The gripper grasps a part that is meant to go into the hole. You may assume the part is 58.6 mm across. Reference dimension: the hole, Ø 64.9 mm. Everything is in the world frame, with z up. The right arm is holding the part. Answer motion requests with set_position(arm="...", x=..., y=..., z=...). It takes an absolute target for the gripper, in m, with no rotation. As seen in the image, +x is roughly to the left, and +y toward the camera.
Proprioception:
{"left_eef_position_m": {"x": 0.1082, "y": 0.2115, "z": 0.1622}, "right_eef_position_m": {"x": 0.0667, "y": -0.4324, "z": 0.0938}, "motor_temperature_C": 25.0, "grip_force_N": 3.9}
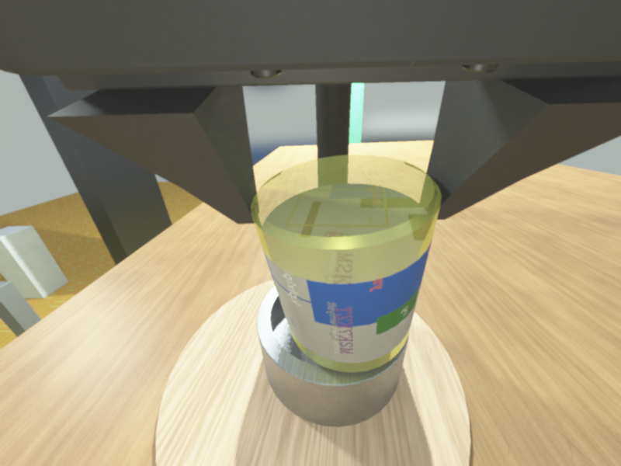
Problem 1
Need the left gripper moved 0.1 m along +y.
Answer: set_position(arm="left", x=0.1082, y=0.3115, z=0.1622)
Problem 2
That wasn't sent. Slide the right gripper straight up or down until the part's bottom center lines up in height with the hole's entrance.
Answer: set_position(arm="right", x=0.0667, y=-0.4324, z=0.0883)
